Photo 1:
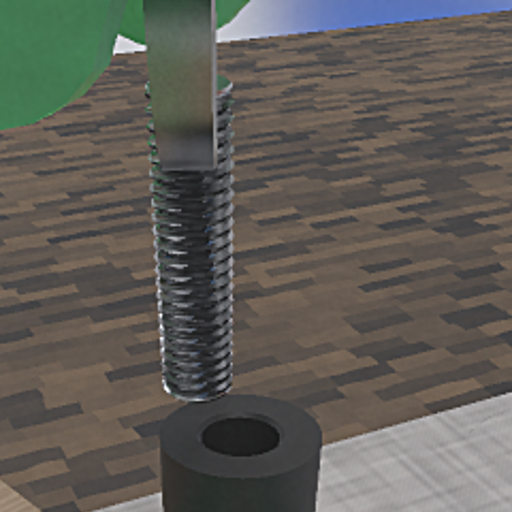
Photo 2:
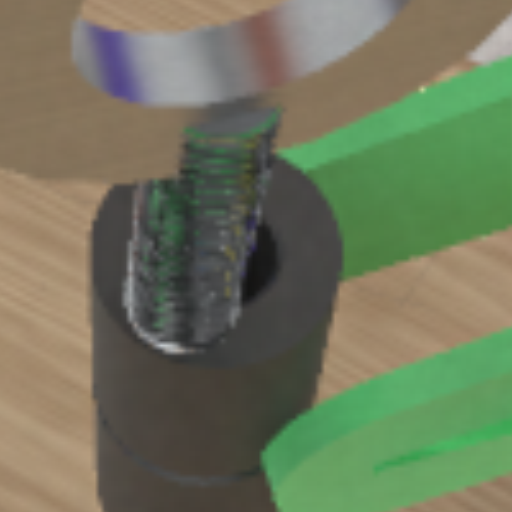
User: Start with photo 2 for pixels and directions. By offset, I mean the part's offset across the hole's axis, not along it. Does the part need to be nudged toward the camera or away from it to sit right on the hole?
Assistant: Away from it
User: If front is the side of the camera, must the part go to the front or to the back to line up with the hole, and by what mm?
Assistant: To the back, 6.0 mm.
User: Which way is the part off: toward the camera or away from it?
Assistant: Toward the camera, 6.0 mm.
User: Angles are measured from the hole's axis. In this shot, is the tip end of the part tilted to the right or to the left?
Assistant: It's tilted to the left.
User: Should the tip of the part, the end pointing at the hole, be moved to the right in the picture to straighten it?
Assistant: Yes
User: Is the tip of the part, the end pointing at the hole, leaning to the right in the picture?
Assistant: No
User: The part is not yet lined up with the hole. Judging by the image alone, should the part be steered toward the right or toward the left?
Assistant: Toward the right
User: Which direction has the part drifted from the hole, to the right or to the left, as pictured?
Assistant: It has drifted to the left.
